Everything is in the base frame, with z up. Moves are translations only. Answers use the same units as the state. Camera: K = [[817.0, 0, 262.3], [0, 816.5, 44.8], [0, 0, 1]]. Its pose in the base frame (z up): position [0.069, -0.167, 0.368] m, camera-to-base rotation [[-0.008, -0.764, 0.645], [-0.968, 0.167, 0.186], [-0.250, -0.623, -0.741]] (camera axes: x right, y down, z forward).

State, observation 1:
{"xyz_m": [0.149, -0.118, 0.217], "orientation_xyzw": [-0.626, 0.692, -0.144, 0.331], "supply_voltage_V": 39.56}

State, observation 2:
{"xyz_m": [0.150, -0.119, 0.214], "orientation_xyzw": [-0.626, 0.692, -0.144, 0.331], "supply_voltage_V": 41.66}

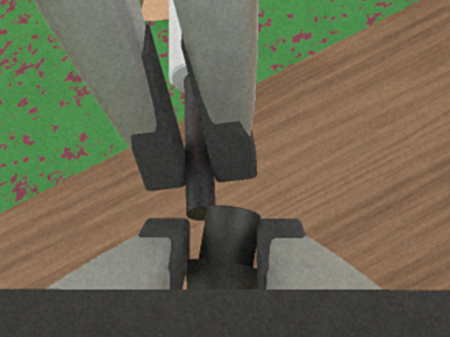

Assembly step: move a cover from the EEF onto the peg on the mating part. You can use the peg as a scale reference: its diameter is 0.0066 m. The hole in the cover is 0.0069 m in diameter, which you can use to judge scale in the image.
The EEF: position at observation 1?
[0.149, -0.118, 0.217]
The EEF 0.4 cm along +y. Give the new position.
[0.150, -0.115, 0.214]
